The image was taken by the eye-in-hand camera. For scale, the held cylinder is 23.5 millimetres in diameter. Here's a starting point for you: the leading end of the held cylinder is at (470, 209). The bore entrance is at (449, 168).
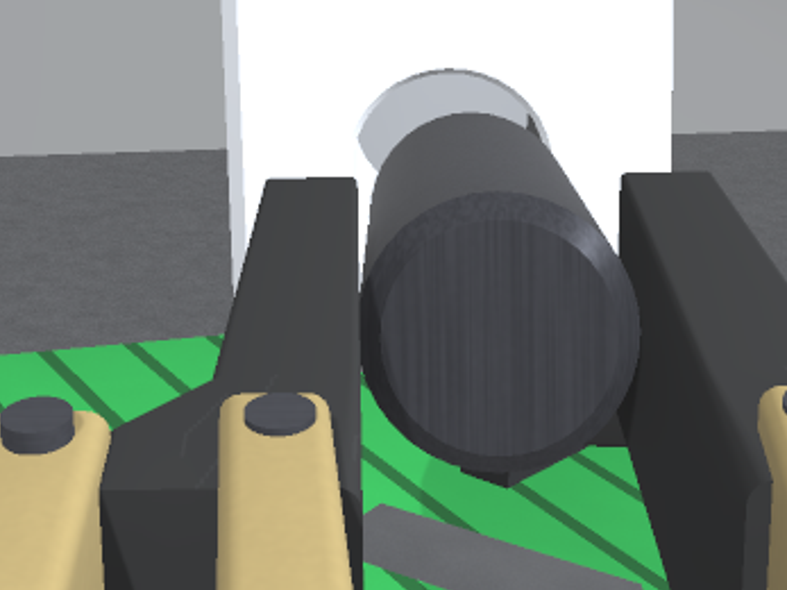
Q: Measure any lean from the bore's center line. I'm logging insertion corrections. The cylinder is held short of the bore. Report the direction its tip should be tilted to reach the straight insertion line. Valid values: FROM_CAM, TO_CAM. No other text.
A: TO_CAM
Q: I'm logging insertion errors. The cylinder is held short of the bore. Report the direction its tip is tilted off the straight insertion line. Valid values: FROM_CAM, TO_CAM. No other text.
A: FROM_CAM
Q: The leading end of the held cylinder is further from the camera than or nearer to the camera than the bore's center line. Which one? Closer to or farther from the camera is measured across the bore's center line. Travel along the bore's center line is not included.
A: nearer
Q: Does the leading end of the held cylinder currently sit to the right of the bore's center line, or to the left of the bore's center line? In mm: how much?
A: right, 2 mm
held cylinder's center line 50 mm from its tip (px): (492, 306)
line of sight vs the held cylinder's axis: 10°
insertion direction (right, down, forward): [0.00, -0.19, 0.98]
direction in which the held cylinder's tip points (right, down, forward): [0.02, -0.03, 1.00]
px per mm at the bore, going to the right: 7.7
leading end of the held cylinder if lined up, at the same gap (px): (458, 224)
